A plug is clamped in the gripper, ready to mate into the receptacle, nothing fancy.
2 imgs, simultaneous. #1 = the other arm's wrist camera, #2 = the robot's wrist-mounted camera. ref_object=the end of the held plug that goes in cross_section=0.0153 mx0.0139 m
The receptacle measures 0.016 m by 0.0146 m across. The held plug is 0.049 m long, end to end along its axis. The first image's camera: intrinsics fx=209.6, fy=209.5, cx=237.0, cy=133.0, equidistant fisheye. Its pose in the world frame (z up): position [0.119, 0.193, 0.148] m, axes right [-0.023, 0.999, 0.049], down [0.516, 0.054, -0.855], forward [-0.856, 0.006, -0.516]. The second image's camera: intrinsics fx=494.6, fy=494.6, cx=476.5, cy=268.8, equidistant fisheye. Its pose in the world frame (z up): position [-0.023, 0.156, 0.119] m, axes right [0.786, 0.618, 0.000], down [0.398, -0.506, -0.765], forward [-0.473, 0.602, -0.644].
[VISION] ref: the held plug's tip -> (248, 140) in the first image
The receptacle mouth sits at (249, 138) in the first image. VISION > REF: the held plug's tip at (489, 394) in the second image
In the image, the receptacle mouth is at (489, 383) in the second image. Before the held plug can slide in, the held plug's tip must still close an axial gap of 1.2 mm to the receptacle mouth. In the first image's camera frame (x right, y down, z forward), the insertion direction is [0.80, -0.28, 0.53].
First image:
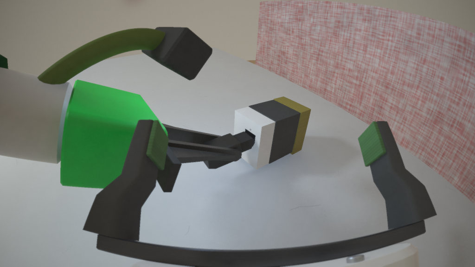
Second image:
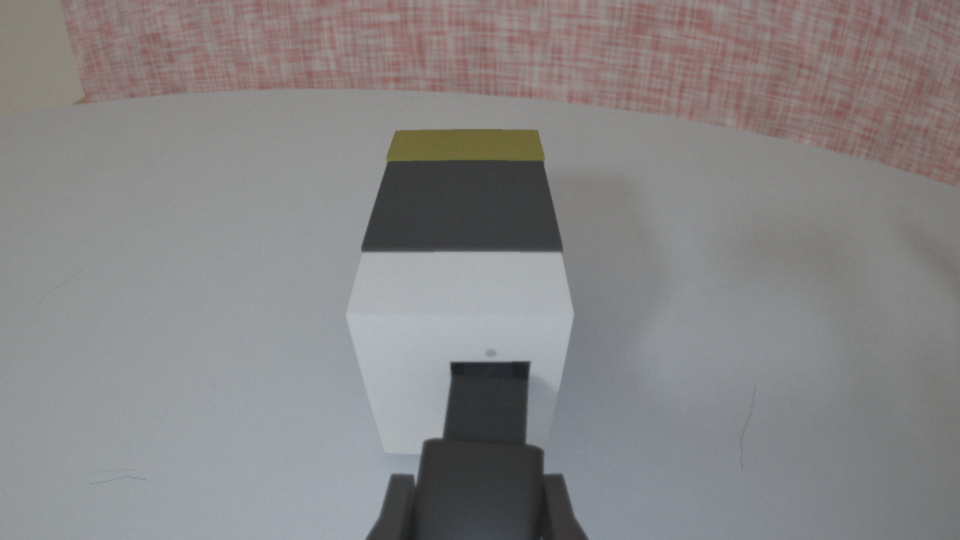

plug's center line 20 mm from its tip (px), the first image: (231, 147)
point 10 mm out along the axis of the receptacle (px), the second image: (490, 424)
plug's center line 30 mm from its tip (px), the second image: (476, 533)
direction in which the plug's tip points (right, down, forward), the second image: [0.09, -0.71, 0.70]
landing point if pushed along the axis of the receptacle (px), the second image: (489, 389)
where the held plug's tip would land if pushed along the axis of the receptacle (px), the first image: (249, 140)

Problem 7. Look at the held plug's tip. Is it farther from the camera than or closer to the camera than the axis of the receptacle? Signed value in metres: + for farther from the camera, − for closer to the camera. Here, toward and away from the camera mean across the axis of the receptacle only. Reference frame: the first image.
0.0015

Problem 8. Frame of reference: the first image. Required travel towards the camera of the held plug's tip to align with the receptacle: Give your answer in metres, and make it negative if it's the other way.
0.0015

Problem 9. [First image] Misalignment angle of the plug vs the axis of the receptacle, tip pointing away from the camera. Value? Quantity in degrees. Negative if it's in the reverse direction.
-7.4

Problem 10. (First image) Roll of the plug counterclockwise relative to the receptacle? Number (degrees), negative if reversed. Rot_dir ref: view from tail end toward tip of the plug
0.6

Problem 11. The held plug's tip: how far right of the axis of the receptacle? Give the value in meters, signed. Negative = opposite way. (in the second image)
-0.0001

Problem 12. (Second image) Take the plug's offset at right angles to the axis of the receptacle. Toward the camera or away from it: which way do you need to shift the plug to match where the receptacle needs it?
Toward

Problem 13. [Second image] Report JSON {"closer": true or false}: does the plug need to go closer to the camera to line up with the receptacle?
{"closer": true}
